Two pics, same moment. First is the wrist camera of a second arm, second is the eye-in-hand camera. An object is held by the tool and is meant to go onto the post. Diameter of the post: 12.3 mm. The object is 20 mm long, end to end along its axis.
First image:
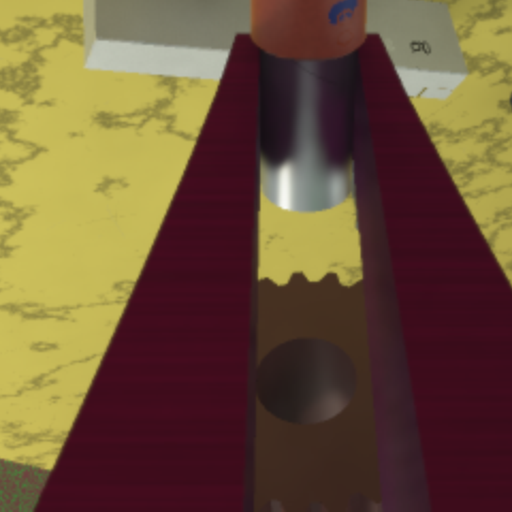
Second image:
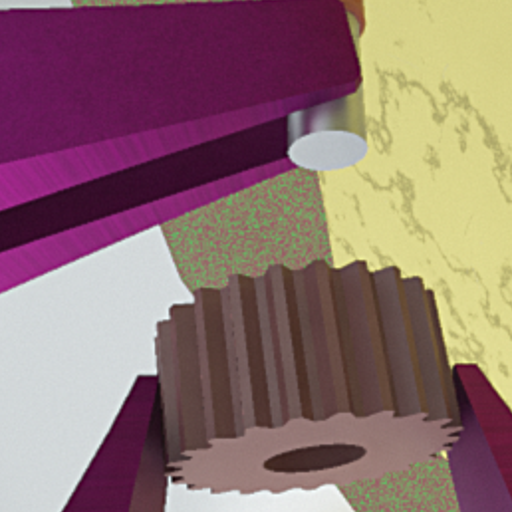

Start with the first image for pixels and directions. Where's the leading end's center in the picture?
[305, 378]
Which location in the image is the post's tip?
[306, 185]
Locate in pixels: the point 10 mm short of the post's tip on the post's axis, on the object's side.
[305, 245]
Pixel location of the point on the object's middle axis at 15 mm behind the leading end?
[311, 447]
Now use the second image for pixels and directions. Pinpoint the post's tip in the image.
[328, 151]
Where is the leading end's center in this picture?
[295, 325]
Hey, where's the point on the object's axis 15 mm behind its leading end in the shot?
[309, 423]
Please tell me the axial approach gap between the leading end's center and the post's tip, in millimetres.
28.2
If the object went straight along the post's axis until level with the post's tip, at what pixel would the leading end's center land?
[288, 154]
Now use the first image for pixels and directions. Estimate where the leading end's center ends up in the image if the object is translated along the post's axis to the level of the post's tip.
[308, 212]
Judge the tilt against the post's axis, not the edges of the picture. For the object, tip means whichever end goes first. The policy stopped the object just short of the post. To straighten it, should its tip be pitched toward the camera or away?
Its tip should be pitched away from the camera.
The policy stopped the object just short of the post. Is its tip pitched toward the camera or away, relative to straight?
Its tip is pitched toward the camera.
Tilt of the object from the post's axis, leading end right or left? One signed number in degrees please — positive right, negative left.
-4.2
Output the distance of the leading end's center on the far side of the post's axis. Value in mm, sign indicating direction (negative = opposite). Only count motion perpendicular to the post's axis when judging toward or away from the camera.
-6.2
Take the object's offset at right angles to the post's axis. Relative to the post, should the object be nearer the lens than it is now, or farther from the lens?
Farther
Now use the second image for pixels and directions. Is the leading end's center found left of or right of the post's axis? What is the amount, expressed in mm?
6.2 mm left
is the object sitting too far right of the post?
no
